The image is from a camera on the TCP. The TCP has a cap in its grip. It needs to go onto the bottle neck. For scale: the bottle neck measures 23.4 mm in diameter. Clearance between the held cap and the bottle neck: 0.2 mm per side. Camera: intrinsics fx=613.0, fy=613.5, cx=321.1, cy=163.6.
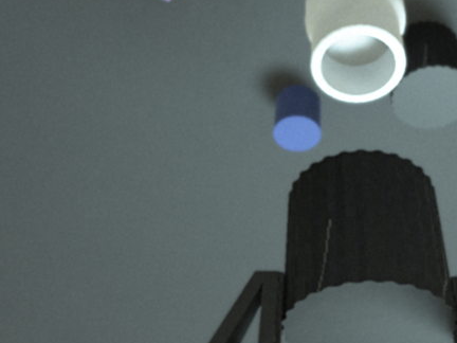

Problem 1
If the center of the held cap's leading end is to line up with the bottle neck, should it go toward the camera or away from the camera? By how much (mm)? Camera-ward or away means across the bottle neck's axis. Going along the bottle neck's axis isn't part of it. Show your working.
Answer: Leading end at [361, 201], bottle neck at [358, 66]
Gap along the axis ≈ 45.0 mm
Pushed straight on, it lands at [353, 63]
Its miss has a component of 3.1 px toward the camera
Scale that way ≈ 3.27 px/mm
Offset = 3.1 / 3.27 = 0.9 mm
Answer: away, 0.9 mm
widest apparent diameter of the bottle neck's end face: 90 px
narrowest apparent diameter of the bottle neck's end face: 73 px
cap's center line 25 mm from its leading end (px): [368, 314]
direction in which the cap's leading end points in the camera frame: [0.00, -0.72, 0.70]
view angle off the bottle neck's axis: 37 deg
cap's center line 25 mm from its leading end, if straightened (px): [368, 314]
